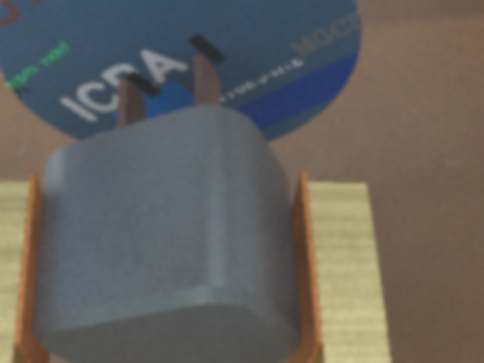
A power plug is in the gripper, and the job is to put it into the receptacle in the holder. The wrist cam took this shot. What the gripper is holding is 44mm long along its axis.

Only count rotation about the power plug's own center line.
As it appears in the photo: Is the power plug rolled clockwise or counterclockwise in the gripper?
counterclockwise

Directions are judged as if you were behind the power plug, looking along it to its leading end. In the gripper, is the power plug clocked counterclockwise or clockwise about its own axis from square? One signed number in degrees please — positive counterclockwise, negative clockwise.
26

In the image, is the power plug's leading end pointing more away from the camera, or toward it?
away
